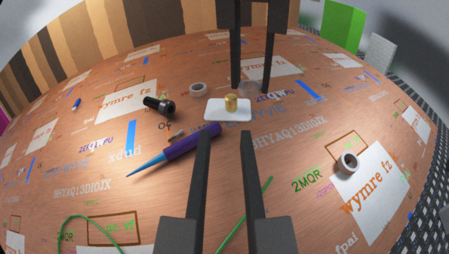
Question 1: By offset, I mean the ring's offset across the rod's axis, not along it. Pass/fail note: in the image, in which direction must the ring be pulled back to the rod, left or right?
Left

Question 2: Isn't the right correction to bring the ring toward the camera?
No

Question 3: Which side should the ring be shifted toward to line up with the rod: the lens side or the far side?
the far side

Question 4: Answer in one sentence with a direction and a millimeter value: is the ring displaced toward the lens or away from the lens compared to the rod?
It is displaced 6.2 mm toward the lens.
